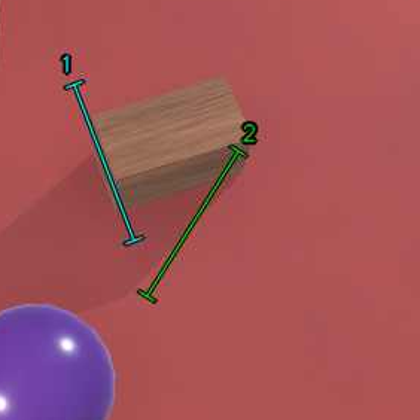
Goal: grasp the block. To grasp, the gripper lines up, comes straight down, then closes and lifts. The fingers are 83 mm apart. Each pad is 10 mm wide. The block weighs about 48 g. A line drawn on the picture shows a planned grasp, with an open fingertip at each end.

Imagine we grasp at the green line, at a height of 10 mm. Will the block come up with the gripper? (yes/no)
no
